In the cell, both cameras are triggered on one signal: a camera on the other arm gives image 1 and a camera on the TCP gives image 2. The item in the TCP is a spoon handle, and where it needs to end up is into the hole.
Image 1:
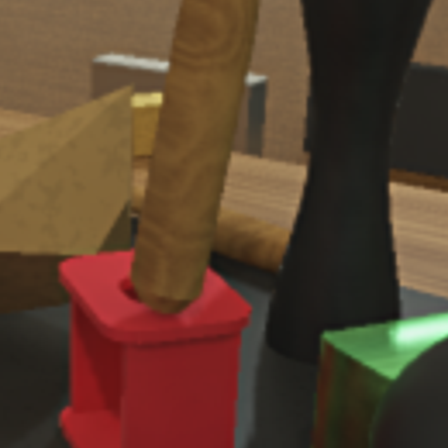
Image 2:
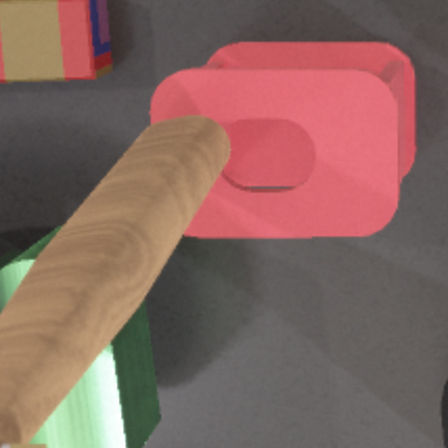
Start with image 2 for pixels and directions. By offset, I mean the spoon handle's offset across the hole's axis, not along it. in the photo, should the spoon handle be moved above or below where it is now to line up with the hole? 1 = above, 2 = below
2

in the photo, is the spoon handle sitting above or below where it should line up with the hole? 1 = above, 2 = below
1

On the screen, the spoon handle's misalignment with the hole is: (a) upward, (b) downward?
(a) upward

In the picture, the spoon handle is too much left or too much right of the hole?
Too much left

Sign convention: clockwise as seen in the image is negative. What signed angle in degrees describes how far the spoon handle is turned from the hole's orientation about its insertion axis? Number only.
12

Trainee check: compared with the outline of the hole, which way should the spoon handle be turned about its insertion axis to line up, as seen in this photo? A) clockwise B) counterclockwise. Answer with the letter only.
A

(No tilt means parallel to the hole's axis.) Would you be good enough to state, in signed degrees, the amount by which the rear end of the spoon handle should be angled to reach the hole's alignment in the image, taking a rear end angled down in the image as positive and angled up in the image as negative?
-9°

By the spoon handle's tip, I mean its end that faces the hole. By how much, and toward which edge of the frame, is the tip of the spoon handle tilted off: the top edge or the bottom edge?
9° toward the top edge
